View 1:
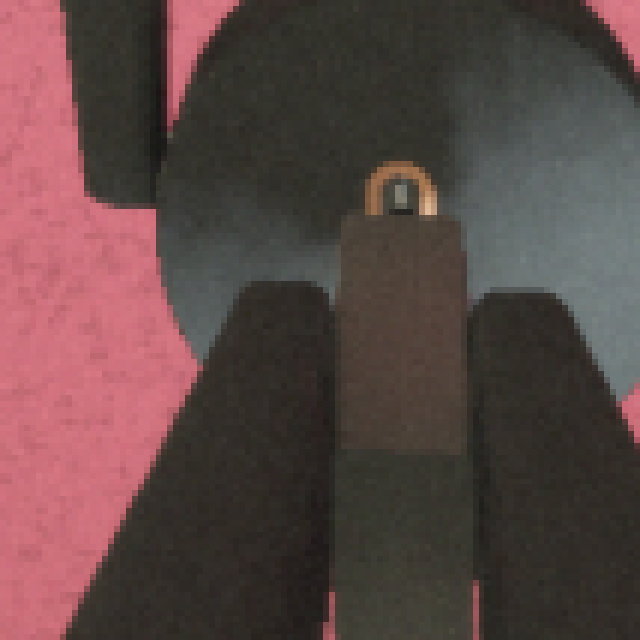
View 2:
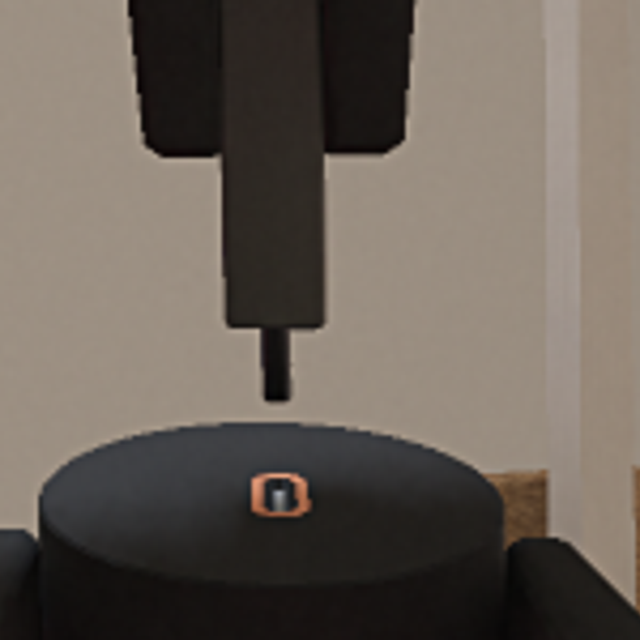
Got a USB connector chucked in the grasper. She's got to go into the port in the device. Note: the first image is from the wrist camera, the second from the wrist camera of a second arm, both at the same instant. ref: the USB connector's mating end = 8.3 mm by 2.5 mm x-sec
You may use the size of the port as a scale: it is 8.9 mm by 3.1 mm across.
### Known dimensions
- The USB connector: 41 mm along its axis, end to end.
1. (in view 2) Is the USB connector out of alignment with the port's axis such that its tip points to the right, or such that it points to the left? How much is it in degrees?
0 deg
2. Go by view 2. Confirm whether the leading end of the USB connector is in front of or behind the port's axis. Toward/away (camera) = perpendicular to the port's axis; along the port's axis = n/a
in front
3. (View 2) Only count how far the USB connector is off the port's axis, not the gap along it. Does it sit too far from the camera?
No.
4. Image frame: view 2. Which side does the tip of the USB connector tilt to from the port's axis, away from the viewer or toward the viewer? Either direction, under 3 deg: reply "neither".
neither
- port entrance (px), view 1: [400, 229]
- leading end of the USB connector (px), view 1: [401, 259]
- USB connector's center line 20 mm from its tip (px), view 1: [402, 382]
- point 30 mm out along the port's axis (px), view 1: [401, 406]
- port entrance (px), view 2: [279, 494]
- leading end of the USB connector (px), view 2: [276, 390]
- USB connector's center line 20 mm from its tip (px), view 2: [273, 163]
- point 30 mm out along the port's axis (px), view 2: [273, 160]
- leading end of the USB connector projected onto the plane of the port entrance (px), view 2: [278, 501]
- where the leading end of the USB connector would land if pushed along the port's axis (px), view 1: [401, 208]
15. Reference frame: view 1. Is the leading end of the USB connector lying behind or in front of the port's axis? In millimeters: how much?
2 mm in front
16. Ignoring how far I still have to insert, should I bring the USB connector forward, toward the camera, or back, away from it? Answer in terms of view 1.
I should bring it back.
